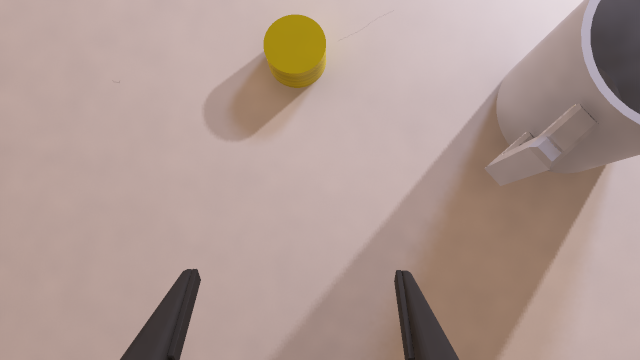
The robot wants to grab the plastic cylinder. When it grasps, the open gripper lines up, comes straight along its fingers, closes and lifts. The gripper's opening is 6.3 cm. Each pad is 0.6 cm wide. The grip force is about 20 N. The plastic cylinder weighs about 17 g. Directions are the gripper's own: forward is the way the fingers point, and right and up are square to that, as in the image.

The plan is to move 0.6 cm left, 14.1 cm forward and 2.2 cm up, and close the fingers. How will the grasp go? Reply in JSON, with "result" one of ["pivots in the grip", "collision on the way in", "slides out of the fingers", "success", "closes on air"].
{"result": "slides out of the fingers"}

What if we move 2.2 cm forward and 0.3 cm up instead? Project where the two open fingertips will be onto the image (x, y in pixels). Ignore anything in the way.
[210, 217] and [387, 218]

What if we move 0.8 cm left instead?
[174, 273] and [369, 274]
